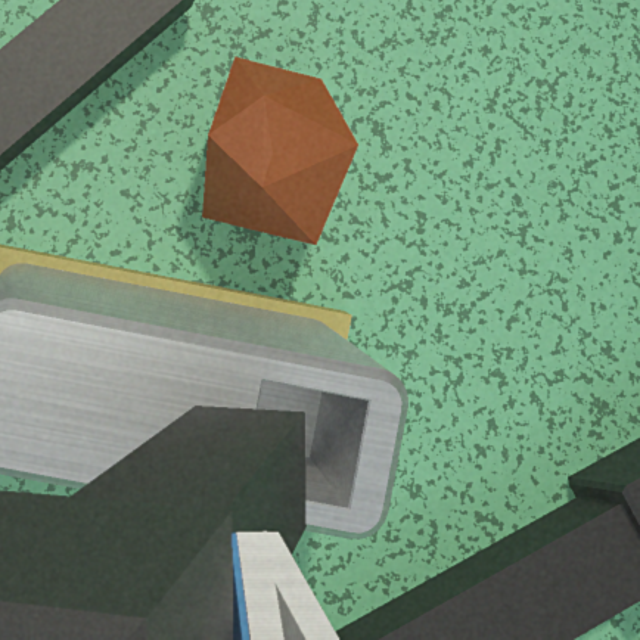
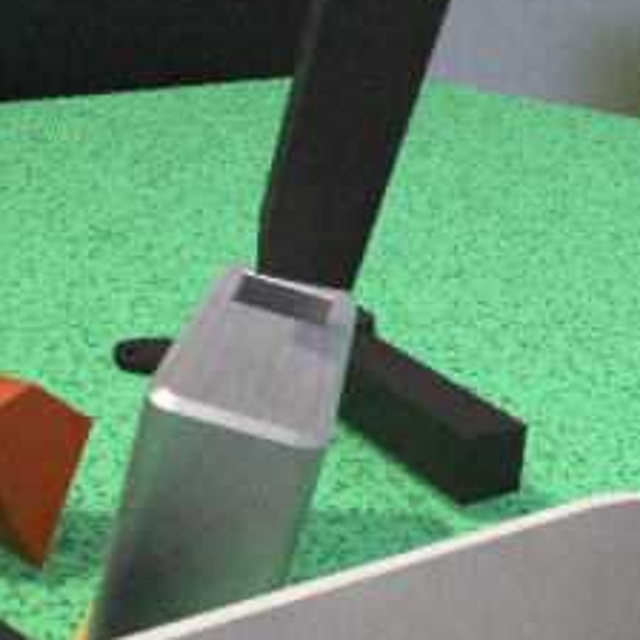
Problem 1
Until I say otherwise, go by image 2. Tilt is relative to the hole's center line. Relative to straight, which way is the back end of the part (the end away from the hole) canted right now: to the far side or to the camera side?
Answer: Camera side

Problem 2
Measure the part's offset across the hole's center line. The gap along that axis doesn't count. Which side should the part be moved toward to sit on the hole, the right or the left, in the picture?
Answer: left

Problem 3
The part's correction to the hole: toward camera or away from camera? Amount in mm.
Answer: Away from camera, 11.6 mm.

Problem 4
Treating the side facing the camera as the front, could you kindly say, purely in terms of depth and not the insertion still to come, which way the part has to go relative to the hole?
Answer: Toward the back

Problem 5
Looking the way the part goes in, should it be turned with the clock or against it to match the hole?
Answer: With it

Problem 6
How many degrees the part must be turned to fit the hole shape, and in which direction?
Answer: 11.6° clockwise

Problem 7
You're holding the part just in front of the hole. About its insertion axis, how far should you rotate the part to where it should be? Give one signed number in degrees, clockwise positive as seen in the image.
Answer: +11.6°
